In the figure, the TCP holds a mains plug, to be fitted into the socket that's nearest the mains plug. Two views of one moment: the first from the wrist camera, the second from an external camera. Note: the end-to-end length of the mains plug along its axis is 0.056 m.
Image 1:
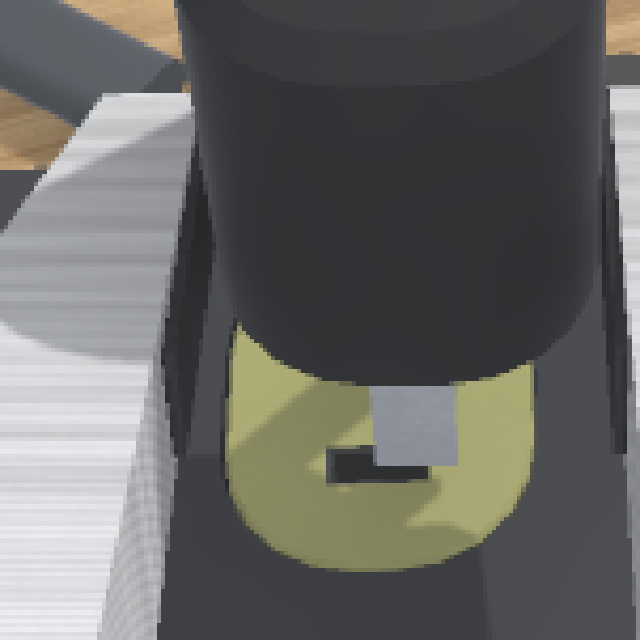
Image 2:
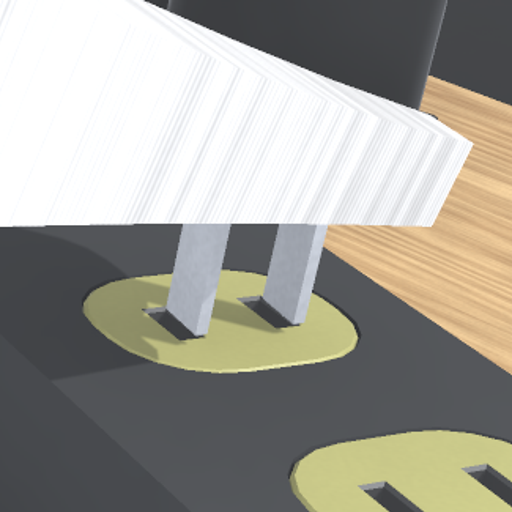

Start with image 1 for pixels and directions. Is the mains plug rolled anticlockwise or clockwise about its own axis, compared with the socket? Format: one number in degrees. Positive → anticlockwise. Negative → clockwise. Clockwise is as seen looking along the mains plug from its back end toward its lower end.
-1
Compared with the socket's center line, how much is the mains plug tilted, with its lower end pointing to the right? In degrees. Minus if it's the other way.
-3
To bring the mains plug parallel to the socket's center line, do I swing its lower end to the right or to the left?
right
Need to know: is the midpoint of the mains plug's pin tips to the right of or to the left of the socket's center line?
right
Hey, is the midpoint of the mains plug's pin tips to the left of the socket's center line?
no
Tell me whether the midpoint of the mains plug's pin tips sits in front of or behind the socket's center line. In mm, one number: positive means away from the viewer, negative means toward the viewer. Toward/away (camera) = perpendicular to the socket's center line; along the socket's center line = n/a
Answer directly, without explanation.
-1.1
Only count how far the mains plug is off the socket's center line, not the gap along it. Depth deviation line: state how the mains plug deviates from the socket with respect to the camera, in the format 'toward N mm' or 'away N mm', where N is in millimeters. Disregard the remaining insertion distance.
toward 1.1 mm
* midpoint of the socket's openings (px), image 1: [378, 394]
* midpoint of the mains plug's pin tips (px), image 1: [418, 390]
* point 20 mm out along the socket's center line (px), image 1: [353, 251]
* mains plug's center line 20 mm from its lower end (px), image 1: [408, 245]
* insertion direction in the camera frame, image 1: [0.09, 0.63, 0.77]
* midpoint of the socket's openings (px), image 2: [221, 317]
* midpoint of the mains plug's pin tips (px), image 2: [234, 318]
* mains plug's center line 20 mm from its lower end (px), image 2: [272, 149]
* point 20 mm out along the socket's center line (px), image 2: [252, 148]
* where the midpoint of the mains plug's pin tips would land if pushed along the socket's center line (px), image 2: [232, 330]
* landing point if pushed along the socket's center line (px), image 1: [419, 400]
